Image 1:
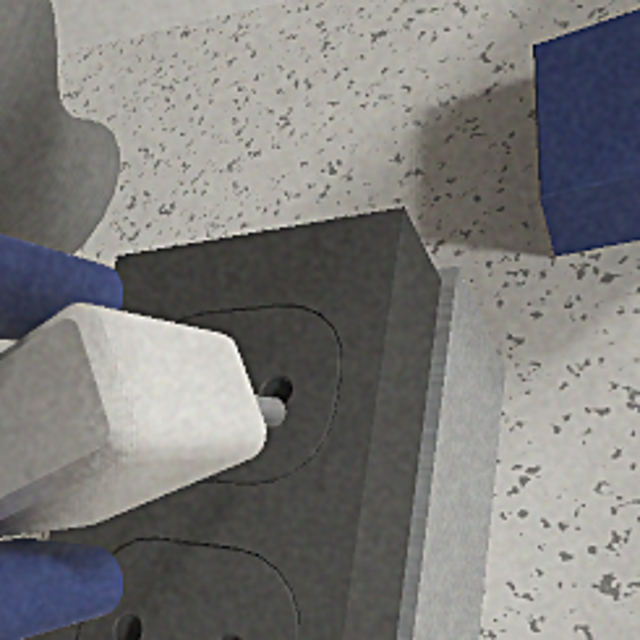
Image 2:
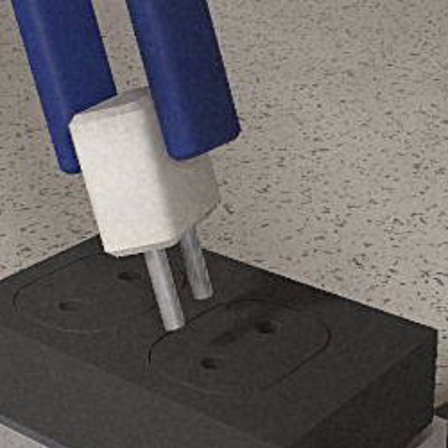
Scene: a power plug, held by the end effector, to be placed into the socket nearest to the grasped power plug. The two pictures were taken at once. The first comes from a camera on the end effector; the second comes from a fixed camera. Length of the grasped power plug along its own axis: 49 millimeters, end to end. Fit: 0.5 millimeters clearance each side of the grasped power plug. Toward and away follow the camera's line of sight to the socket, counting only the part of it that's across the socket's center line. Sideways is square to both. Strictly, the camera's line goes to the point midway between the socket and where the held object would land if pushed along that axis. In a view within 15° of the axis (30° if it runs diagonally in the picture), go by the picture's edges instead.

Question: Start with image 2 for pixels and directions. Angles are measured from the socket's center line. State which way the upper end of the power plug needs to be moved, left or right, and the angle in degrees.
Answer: Right, 14 degrees
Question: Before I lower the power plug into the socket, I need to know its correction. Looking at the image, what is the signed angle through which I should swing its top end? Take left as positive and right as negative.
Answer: -14°
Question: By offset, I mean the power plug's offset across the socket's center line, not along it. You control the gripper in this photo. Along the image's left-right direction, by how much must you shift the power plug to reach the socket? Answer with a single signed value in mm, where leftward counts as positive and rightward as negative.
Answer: -10.9 mm
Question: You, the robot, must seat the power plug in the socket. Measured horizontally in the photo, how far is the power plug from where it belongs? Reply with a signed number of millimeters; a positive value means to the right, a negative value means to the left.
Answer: -10.9 mm
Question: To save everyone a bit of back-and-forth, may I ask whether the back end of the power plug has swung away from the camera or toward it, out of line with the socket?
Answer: Away
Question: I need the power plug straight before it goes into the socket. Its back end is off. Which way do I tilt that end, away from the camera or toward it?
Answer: Toward the camera.
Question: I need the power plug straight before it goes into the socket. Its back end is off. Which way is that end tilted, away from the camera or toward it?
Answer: Away from the camera.
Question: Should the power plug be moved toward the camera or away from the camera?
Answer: toward the camera
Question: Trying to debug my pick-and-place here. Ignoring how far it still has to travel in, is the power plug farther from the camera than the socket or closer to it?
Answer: Farther
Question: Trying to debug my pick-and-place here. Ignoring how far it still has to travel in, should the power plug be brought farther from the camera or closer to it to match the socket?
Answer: Closer
